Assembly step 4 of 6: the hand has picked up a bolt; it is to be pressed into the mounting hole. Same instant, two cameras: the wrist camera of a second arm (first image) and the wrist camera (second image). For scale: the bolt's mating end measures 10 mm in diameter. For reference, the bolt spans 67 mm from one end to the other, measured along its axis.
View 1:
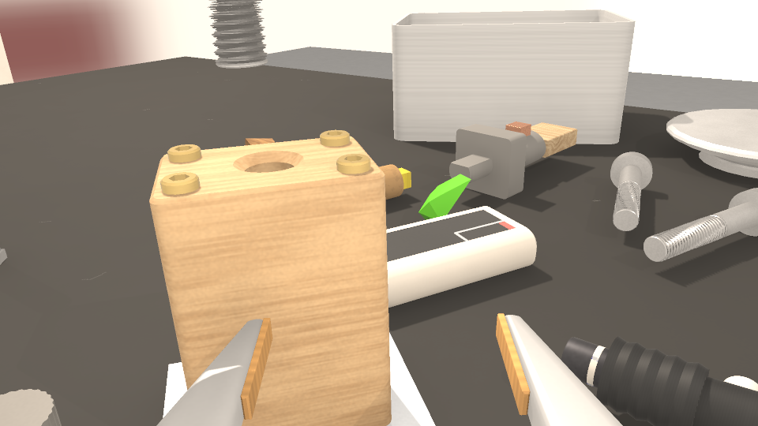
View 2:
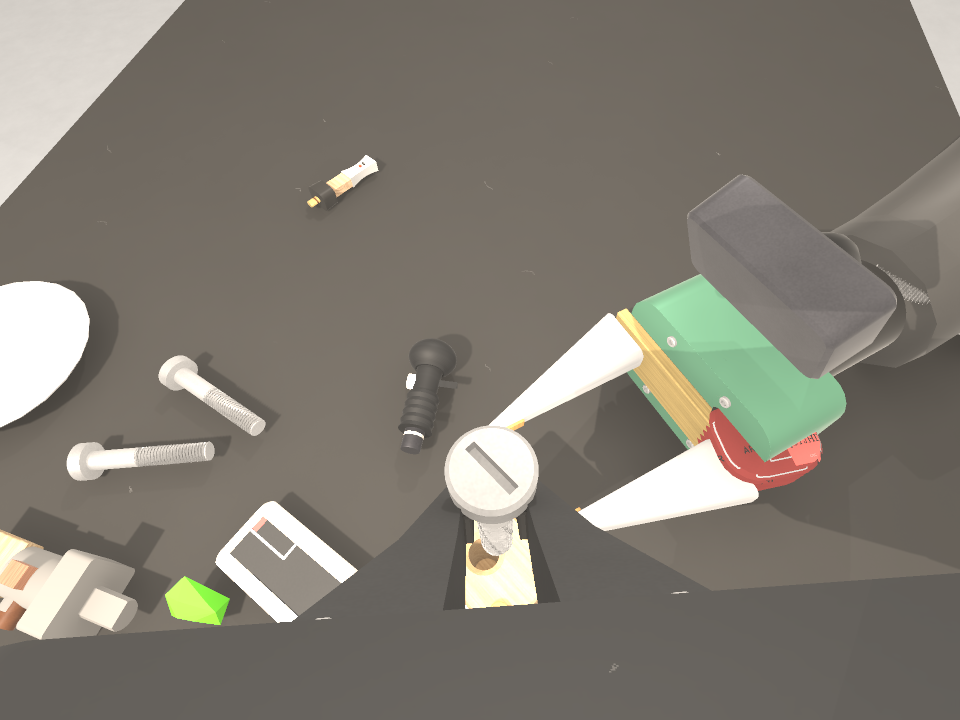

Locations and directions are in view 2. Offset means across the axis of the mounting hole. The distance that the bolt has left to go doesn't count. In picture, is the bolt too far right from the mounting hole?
Yes
